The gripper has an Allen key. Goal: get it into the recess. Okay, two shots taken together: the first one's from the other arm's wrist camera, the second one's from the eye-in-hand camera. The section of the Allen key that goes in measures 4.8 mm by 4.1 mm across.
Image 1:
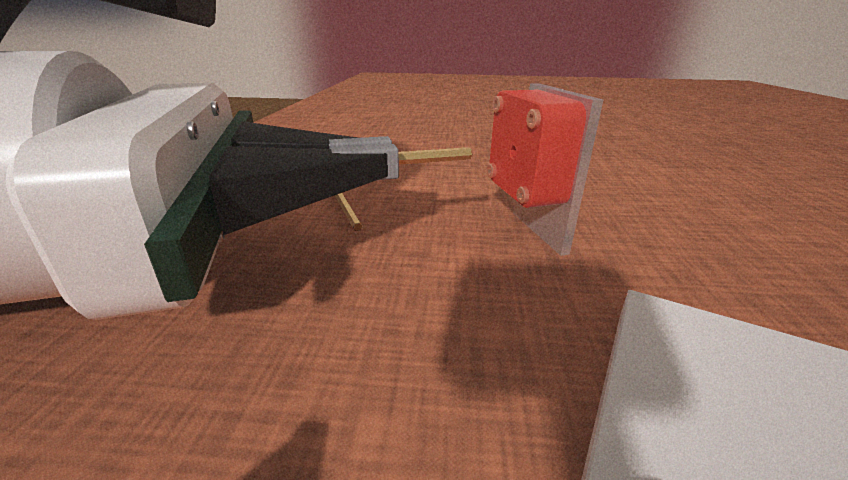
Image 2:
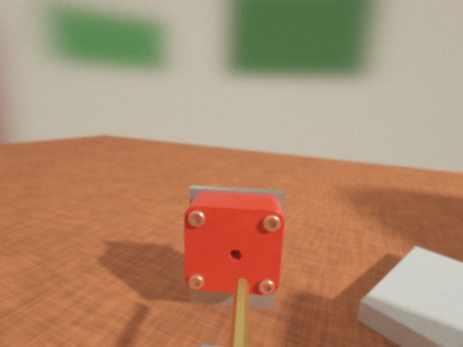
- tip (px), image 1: (470, 153)
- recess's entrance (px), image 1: (512, 152)
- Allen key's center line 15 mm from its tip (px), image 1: (433, 155)
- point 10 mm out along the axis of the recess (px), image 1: (490, 153)
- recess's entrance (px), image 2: (235, 255)
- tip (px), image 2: (241, 283)
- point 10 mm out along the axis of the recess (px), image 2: (233, 269)
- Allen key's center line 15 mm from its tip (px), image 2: (240, 316)
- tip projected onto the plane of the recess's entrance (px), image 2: (243, 252)
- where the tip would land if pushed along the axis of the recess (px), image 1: (517, 149)
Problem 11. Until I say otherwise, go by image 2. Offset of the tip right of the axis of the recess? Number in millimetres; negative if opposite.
+3
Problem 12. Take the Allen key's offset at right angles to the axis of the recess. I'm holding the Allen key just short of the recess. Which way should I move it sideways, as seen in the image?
Left.
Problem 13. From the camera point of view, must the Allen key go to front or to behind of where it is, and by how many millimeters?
To behind, 2 mm
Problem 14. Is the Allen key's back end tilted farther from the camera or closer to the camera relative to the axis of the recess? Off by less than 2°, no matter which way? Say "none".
none
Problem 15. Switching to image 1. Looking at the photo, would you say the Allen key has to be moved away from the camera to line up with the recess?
Yes
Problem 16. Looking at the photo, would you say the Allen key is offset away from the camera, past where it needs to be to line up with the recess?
No
